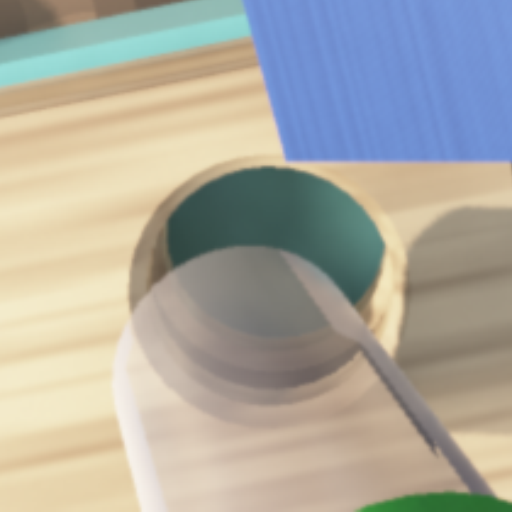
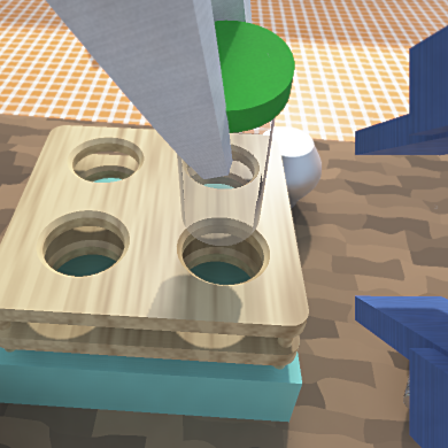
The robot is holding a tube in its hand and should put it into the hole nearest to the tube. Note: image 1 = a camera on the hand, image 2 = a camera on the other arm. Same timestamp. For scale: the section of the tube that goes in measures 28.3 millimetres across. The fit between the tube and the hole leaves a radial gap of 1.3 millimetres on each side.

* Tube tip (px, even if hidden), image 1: [237, 365]
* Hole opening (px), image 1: [269, 292]
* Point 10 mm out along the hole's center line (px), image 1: [266, 323]
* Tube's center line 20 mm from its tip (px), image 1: [277, 447]
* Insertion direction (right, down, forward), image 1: [0.00, -0.10, 1.00]
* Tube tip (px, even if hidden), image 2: [220, 213]
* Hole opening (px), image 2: [223, 249]
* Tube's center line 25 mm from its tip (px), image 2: [222, 170]
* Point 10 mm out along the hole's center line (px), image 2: [225, 230]
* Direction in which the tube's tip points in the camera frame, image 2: [0.06, 0.59, 0.80]
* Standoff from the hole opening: 15 mm
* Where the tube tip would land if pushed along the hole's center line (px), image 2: [217, 242]
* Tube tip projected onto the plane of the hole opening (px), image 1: [245, 314]
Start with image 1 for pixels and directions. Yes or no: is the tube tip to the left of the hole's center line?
Yes
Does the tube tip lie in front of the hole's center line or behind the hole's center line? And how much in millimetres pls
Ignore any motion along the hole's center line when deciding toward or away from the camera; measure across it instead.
Behind, 3 mm
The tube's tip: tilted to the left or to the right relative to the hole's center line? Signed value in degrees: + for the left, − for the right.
15
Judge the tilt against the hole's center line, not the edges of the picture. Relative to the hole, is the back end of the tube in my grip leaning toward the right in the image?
Yes
